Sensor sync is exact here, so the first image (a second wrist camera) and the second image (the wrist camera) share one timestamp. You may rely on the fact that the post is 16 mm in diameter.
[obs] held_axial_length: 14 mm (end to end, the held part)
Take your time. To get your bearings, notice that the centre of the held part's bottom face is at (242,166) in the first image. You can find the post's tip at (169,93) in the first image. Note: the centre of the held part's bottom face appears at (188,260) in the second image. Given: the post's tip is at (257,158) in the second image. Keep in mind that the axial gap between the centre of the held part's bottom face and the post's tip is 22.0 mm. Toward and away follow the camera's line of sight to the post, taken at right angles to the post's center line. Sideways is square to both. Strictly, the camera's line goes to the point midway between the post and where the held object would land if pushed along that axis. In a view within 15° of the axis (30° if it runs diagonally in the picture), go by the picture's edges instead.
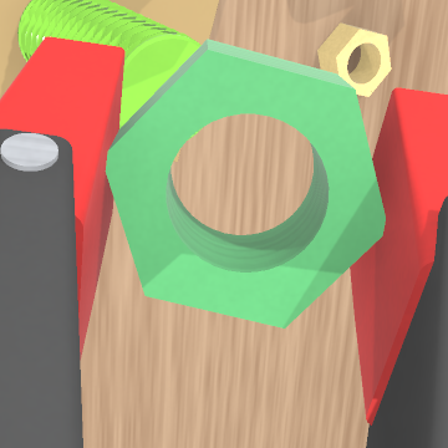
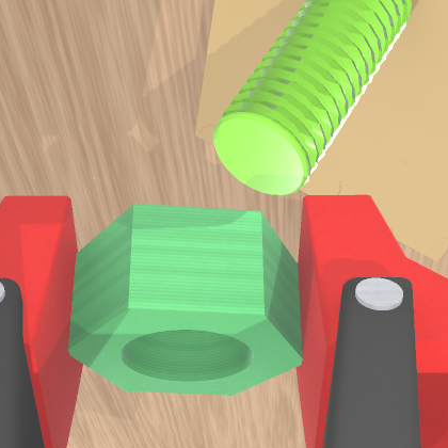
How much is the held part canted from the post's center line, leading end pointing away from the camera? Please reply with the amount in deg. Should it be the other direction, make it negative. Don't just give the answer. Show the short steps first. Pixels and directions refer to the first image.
Leading end at (242,166)
10 mm back along its center line: (246,186)
If it were straight, that would be at (290,196)
The difference has a component of 35.1 px toward the camera
At about 7.55 px/mm, that's 35.1 / 7.55 = 4.6 mm
Its back end leans asin(4.6 / 10) = 27° that way, so its leading end points away from the camera
Final answer: +27
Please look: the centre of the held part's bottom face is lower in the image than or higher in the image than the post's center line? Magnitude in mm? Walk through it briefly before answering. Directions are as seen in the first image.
Leading end at (242,166), post at (169,93)
Gap along the axis ≈ 22.0 mm
Pushed straight on, it lands at (159,114)
Its miss has a component of 23.2 px down in the image
Scale that way ≈ 7.6 px/mm
Offset = 23.2 / 7.6 = 3.1 mm
Final answer: Lower, 3.1 mm
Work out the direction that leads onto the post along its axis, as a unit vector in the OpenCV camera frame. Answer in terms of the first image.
[-0.52, -0.35, 0.78]
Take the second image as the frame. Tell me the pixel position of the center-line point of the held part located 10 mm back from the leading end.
(187,330)
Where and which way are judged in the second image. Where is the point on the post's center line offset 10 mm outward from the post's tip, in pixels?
(225,206)
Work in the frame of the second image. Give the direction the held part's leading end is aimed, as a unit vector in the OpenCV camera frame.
[0.01, -0.90, 0.43]
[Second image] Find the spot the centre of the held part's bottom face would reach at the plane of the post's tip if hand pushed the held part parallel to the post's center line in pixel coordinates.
(265,147)
